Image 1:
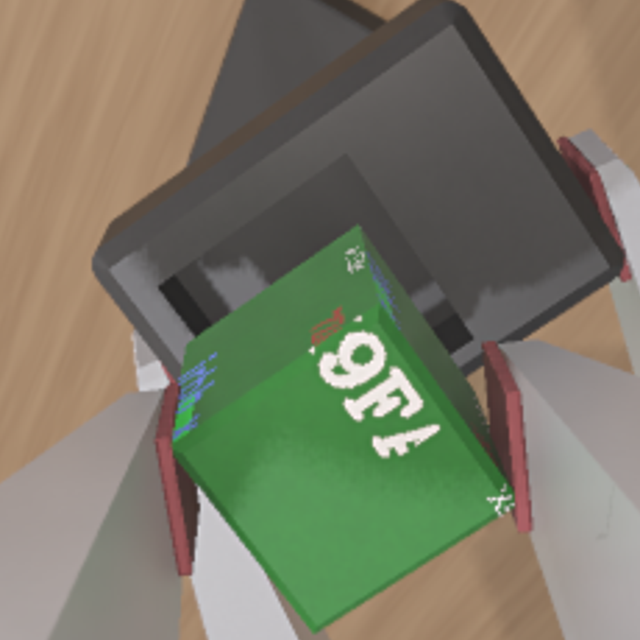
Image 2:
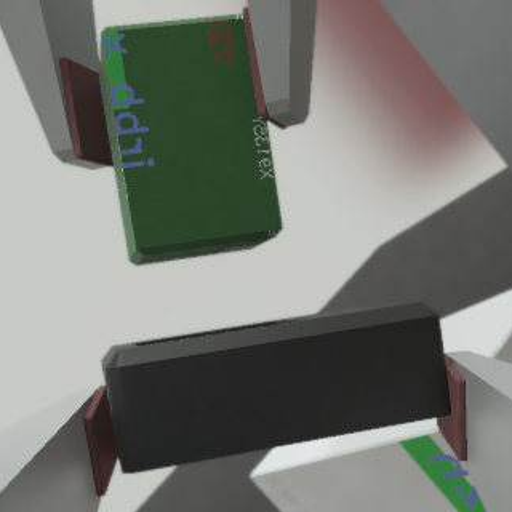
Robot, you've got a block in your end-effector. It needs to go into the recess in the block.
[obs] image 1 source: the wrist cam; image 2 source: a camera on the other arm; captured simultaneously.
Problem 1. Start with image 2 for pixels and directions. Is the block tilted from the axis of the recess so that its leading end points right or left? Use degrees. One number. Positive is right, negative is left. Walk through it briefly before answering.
Leading end at [201, 252]
20 mm back along its center line: [179, 112]
If it were straight, that would be at [179, 112]
The difference has a component of 0.0 px right
At about 7.01 px/mm, that's 0.0 / 7.01 = 0.0 mm
Its back end leans asin(0.0 / 20) = 0° that way
Final answer: 0
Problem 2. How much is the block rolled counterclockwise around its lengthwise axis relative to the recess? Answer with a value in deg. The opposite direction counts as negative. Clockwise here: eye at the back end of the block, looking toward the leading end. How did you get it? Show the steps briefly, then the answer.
Across its leading end, its midline runs from [139, 261] to [262, 243]
Matched to the recess, that would run from [139, 261] to [262, 243]
So it's rolled about 0°
Final answer: 0
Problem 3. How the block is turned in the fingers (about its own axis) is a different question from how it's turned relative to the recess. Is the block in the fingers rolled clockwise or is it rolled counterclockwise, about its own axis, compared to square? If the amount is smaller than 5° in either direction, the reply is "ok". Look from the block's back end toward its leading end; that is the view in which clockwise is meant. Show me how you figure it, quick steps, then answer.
Across its leading end, its midline runs from [139, 261] to [262, 243]
Square in the fingers, that would run from [144, 262] to [261, 241]
So it's rolled about 28° counterclockwise
Final answer: Counterclockwise
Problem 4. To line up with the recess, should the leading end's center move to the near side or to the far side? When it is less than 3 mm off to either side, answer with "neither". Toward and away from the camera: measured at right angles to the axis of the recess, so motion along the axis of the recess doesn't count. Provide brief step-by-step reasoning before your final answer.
Image 2: leading end at [201, 252], recess at [214, 332]
Image 1: leading end at [330, 364], recess at [316, 313]
Let g be the gap along the axis, d the offset away from image 2's camera, and s the offset to the right in image 2
s ≈ 0.0 mm
In image 2 it looks 11.7 mm out along the axis: 1.0 g + 0.02 d = 11.7
In image 1 it looks 5.1 mm out along the axis: 0.27 g - 0.9 d - 0.33 s = 5.1
Solving: g = 11.7 mm, d = -2.1 mm
Final answer: neither
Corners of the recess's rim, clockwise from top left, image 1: [156, 286], [346, 152], [474, 338], [289, 462]
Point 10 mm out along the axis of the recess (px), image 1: [320, 340]
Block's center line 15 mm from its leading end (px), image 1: [337, 416]
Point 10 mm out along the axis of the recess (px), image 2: [203, 264]
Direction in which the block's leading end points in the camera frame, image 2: [0.15, 0.98, 0.09]
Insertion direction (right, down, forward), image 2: [0.15, 0.98, 0.09]
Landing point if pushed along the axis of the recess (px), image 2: [214, 332]
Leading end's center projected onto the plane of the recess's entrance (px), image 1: [326, 330]
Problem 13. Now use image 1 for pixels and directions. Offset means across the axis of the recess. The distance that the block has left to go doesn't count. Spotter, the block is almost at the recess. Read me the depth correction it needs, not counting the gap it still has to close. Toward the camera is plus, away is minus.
+2.0 mm
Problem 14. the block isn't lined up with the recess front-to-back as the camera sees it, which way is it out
back, away from the camera
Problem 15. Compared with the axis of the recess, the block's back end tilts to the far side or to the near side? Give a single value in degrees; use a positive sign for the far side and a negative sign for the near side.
0
